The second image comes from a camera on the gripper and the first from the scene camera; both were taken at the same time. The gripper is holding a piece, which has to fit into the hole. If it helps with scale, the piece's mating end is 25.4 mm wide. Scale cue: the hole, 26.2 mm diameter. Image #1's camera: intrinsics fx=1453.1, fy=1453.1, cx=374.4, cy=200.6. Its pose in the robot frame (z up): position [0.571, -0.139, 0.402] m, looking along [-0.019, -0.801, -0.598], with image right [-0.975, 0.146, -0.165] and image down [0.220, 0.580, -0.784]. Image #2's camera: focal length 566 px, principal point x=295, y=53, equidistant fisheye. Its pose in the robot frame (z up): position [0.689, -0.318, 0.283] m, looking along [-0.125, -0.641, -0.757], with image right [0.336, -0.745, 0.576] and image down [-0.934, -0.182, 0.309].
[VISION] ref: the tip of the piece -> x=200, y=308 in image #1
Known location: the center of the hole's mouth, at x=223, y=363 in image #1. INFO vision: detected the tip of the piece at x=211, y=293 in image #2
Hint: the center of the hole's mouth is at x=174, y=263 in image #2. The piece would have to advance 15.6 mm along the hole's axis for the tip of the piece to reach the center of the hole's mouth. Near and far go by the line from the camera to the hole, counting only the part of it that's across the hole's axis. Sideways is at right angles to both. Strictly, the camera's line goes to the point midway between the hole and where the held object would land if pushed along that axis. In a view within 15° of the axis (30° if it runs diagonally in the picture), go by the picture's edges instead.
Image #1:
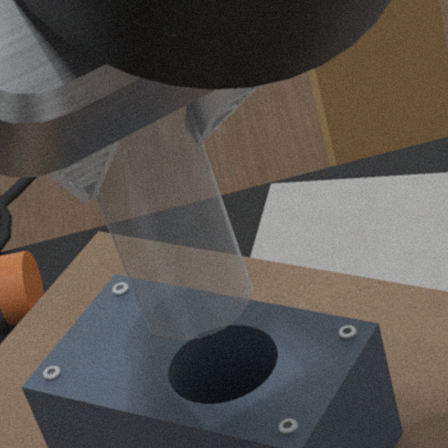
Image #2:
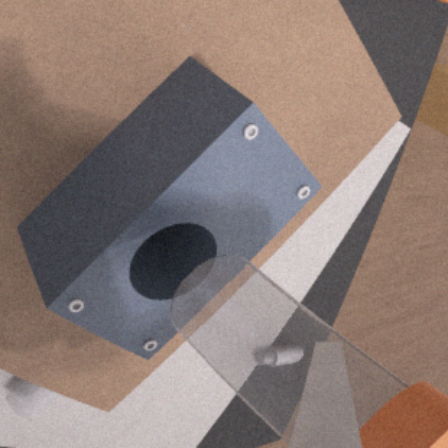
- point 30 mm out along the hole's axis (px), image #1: x=192, y=266
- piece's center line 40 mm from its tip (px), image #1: x=146, y=161
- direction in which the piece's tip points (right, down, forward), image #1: [0.23, 0.82, 0.52]
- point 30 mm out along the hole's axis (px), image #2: x=230, y=335
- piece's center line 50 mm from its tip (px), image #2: x=355, y=421
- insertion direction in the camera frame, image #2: [-0.58, -0.31, 0.76]
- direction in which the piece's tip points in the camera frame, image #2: [-0.66, -0.28, 0.70]
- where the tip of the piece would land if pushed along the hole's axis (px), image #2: x=183, y=258
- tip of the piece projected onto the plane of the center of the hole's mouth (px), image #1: x=216, y=357

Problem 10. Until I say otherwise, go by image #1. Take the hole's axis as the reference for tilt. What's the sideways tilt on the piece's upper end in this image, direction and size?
Left, 2.1°

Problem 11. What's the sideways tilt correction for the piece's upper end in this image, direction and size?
Right, 2.1°

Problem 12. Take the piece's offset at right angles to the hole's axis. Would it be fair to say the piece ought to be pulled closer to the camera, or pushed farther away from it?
pulled

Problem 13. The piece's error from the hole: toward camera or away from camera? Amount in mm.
Away from camera, 3 mm.
